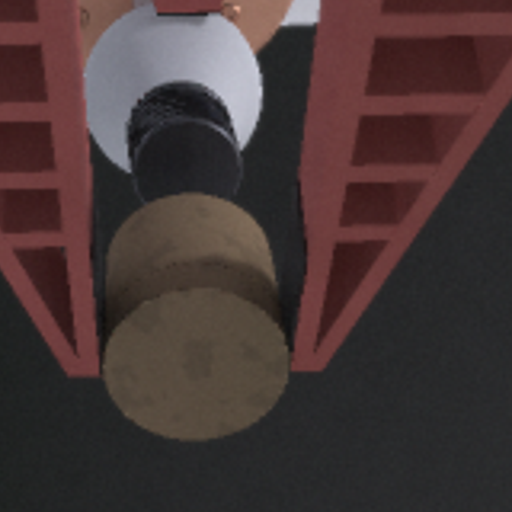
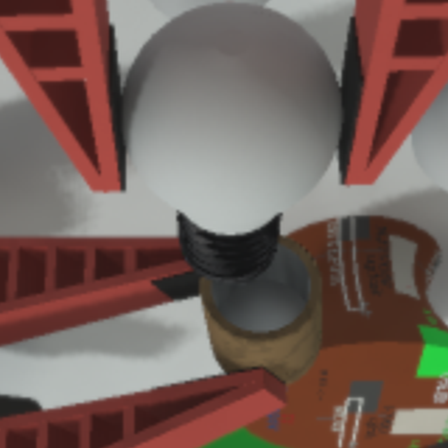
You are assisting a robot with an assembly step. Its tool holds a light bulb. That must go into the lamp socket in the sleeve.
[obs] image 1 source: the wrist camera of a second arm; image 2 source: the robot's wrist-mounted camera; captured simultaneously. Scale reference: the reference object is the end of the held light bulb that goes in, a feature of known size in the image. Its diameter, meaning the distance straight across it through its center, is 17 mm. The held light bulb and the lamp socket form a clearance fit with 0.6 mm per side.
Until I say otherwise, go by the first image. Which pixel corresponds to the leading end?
[187, 172]
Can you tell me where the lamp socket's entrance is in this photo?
[188, 265]
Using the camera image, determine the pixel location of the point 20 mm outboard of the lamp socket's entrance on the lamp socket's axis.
[183, 197]
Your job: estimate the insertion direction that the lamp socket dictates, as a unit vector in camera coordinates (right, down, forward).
[0.01, 0.55, -0.83]
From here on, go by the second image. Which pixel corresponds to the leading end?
[228, 241]
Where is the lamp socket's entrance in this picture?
[260, 285]
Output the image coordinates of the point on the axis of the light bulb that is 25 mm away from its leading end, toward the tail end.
[230, 158]
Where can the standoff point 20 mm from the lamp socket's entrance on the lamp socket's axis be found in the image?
[255, 234]
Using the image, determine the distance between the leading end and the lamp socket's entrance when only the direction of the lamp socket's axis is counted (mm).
19.1
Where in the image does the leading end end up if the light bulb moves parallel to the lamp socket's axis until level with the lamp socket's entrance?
[235, 289]
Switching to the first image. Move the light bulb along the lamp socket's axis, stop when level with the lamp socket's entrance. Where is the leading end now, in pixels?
[192, 235]
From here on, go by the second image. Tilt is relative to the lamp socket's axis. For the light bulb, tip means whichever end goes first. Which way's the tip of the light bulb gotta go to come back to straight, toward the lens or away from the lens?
Away
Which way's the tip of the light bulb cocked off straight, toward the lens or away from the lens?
Toward
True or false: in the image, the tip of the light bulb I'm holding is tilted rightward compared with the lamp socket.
False
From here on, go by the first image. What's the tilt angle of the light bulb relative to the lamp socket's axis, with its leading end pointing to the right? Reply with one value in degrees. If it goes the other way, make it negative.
2
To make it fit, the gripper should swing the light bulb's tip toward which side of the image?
Left
